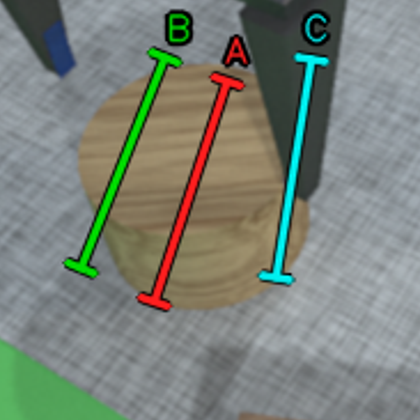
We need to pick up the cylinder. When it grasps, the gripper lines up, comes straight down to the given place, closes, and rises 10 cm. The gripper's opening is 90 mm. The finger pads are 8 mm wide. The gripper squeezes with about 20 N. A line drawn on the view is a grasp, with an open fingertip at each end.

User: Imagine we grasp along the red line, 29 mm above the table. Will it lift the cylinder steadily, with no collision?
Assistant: Yes.
